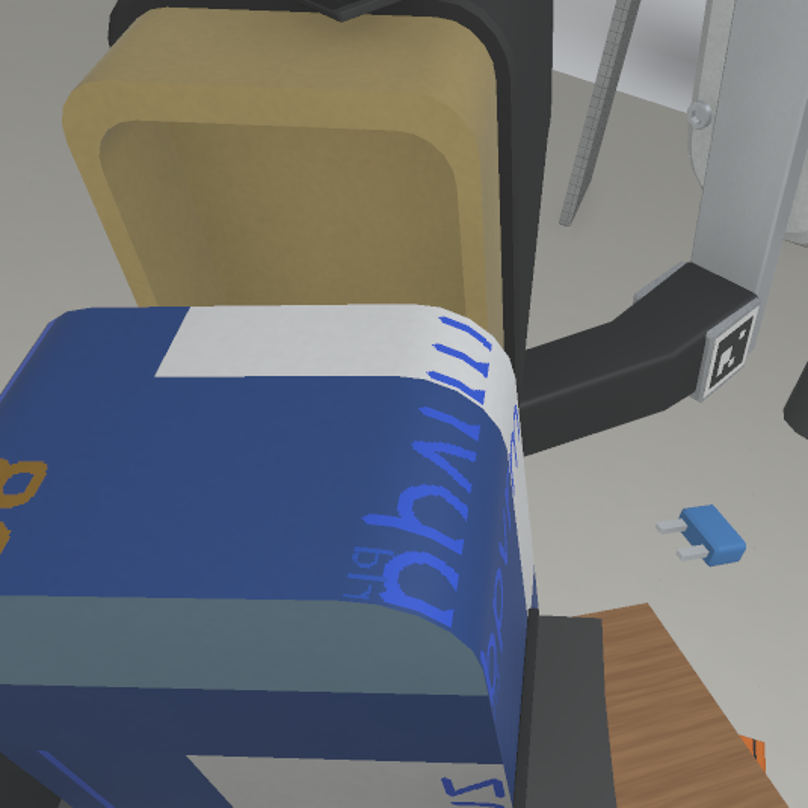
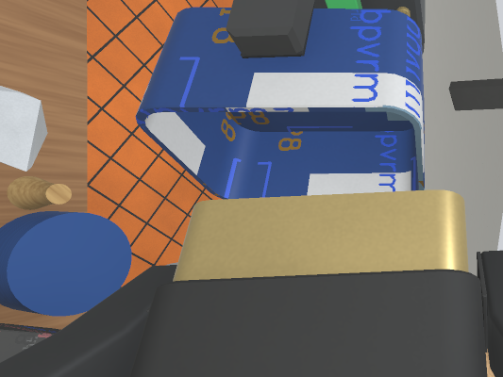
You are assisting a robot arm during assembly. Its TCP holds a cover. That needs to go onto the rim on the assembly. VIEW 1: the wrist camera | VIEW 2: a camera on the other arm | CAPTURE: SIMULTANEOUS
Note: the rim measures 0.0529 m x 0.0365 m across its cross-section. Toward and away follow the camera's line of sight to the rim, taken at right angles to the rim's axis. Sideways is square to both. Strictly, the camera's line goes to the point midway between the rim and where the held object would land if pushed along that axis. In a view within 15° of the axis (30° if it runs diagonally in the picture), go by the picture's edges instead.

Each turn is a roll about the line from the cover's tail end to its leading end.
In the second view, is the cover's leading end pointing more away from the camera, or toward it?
Toward
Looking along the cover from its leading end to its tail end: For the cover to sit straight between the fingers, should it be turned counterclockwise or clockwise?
Counterclockwise
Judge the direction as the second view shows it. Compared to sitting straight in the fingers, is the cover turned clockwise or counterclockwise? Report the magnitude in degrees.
4 degrees clockwise
